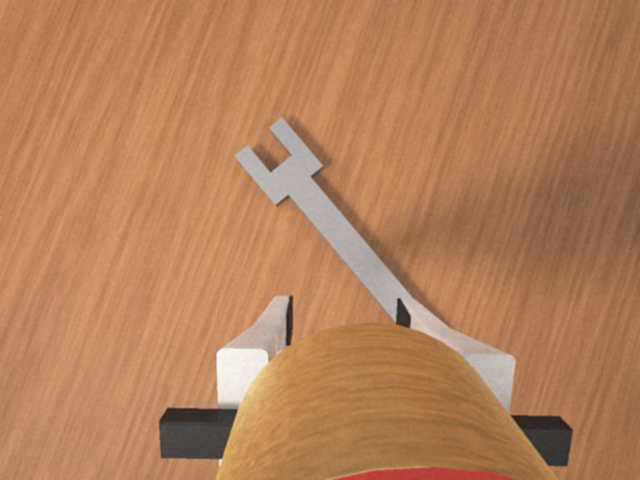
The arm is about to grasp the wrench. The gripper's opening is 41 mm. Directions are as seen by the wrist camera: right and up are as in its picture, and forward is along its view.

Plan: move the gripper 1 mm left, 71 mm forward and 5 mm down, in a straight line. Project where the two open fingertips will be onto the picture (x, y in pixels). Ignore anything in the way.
(300, 300) and (371, 302)

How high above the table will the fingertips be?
-1 mm

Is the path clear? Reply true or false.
false

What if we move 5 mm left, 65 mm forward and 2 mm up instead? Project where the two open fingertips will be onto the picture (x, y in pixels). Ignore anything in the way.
(291, 289) and (365, 290)

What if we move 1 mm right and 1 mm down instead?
(294, 316) and (397, 318)

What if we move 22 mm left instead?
(238, 314) and (341, 316)

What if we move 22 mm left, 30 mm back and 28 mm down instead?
(220, 415) and (346, 417)

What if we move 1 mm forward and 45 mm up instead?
(293, 202) and (395, 204)

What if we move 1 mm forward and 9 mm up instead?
(293, 291) and (395, 294)

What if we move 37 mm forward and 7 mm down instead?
(297, 315) and (382, 317)

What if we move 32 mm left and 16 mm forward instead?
(220, 307) and (314, 309)
